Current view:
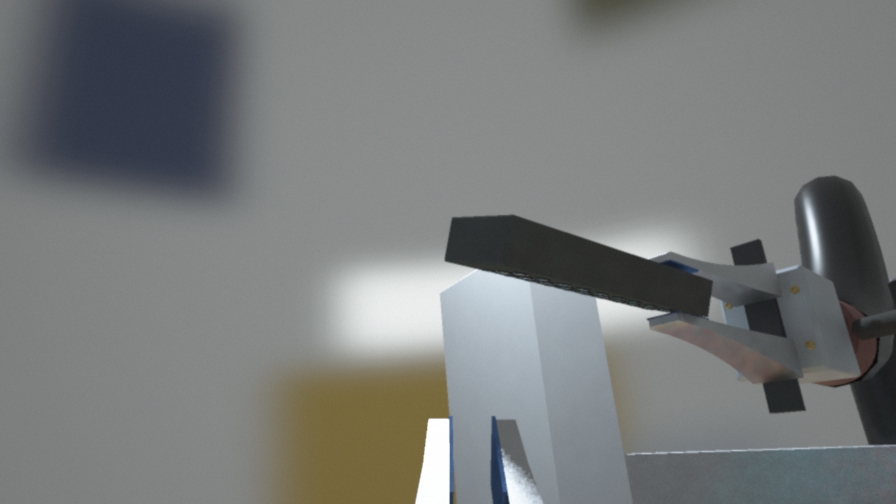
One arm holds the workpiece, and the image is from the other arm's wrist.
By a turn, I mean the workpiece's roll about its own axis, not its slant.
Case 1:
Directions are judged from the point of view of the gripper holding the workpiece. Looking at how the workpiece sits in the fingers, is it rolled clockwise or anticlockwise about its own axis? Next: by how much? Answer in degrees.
anticlockwise, 20°

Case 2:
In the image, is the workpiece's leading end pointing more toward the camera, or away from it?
toward

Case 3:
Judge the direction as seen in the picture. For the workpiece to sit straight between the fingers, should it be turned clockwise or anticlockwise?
anticlockwise
